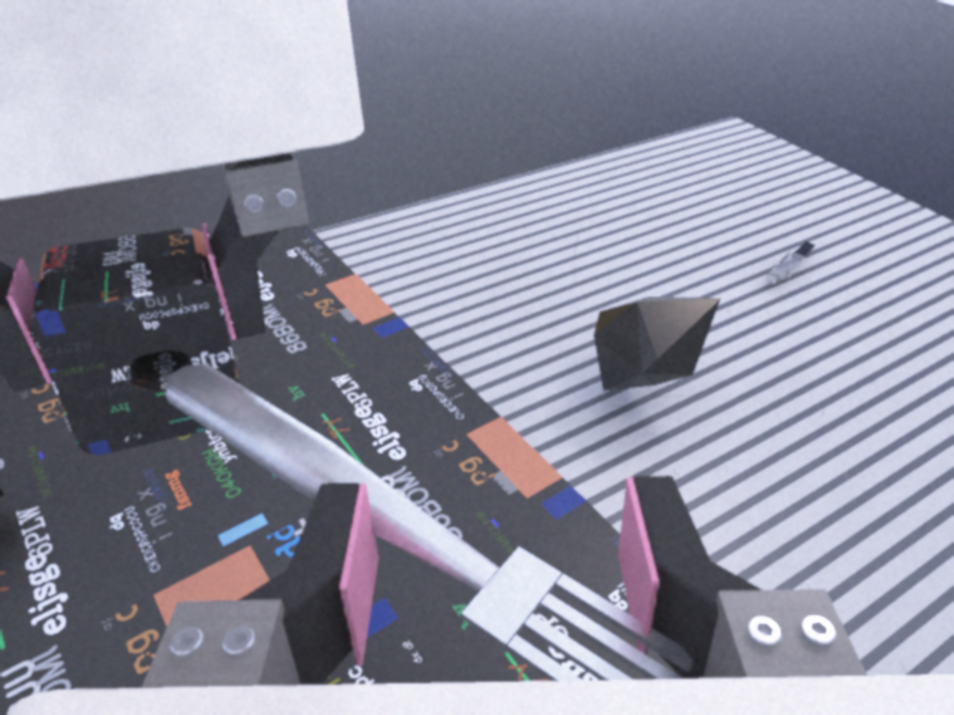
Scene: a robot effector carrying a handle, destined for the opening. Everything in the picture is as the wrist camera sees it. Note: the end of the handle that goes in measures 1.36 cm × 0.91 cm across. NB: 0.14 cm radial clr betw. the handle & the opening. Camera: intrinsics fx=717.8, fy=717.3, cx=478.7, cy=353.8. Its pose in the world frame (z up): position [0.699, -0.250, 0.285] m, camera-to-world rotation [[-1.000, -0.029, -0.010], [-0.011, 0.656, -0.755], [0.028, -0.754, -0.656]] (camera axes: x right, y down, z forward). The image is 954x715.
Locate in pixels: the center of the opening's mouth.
(161, 370)
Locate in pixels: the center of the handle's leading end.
(180, 378)
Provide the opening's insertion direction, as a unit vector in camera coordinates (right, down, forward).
[-0.38, -0.53, 0.76]
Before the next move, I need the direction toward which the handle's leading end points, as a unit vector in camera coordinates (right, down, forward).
[-0.80, -0.38, 0.47]
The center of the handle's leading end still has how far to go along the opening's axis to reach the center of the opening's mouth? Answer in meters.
0.0096 m
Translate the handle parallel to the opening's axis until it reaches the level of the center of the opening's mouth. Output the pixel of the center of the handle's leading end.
(178, 358)
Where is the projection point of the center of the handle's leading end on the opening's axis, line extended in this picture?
(163, 391)
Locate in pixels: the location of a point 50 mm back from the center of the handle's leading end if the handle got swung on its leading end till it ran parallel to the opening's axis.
(196, 514)
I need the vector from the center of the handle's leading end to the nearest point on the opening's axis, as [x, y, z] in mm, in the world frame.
[4.5, 2.2, -2.7]
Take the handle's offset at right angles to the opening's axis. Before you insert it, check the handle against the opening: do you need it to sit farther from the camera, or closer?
Farther
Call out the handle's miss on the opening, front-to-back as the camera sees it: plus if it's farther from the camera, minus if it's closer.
-3.5 mm
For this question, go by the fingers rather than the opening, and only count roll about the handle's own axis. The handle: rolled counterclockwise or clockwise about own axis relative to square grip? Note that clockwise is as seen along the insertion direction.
clockwise
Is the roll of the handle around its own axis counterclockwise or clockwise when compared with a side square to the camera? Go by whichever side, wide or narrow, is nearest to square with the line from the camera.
clockwise
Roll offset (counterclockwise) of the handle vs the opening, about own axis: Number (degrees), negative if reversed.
2
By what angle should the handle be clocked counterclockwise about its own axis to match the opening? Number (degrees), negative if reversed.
-2
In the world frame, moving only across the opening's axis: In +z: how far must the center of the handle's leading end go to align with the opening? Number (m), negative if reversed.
-0.0027
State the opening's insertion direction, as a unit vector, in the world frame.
[0.39, -0.92, -0.10]
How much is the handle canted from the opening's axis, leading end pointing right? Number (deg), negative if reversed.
-31
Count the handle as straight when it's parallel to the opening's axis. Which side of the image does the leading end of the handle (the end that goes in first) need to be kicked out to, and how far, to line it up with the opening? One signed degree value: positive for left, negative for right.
-31°
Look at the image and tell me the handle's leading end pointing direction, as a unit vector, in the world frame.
[0.80, -0.59, -0.04]
